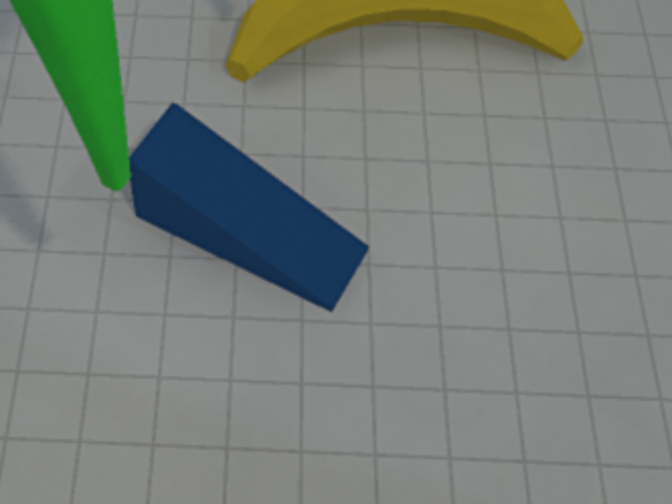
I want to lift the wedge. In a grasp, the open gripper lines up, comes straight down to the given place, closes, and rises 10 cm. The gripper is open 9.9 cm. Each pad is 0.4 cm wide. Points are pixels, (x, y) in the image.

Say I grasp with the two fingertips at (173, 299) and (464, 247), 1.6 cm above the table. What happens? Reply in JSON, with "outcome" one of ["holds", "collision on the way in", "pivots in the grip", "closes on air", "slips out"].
{"outcome": "closes on air"}
